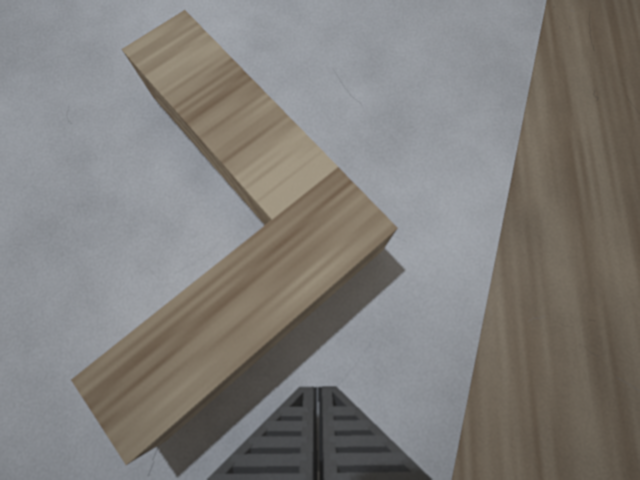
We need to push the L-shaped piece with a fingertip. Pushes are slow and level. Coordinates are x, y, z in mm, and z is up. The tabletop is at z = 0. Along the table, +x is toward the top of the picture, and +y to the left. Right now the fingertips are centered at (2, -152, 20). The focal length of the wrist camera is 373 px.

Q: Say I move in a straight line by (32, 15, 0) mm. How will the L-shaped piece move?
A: It slides along with almost no turn.
